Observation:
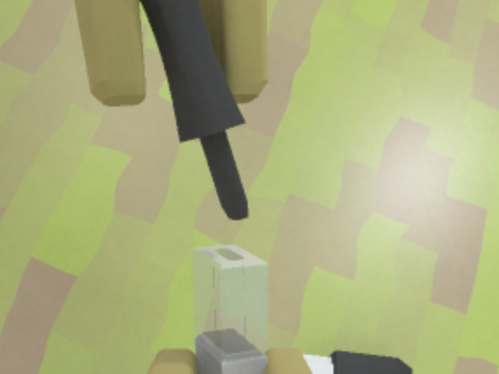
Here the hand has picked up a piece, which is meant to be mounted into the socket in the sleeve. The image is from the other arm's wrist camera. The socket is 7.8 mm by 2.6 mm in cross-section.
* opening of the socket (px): (228, 254)
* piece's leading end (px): (238, 218)
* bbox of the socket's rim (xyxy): [213, 248, 244, 260]
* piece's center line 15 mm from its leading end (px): (205, 113)
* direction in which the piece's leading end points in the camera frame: [0.29, 0.92, 0.26]
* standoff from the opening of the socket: 5 mm
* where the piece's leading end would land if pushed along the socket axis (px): (238, 254)
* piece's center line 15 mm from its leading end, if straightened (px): (237, 108)
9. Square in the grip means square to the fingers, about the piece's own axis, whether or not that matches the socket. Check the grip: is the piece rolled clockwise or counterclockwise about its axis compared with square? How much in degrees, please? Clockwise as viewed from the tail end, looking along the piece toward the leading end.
1° clockwise
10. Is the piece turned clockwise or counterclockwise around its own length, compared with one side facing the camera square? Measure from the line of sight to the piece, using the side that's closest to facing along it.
counterclockwise
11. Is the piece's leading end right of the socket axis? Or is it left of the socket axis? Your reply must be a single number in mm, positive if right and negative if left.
1
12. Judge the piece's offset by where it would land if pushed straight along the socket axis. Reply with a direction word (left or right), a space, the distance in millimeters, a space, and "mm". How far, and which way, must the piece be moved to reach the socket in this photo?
left 1 mm
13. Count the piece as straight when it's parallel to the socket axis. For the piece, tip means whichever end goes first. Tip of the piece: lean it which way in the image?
Left
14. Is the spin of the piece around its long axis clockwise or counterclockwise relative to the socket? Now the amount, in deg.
0°
